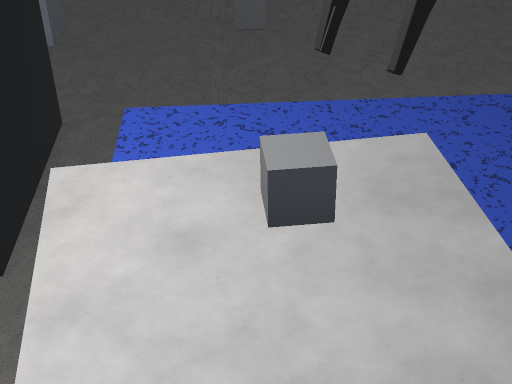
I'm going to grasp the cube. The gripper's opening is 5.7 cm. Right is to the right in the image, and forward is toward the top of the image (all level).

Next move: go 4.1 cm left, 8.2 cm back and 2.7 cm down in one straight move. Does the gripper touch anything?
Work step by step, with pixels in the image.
Path of the gripper's tip: (356, 62) to (307, 150)
Height above the table: 9.5 cm to 6.7 cm
Nothing is in the way.
Answer: No
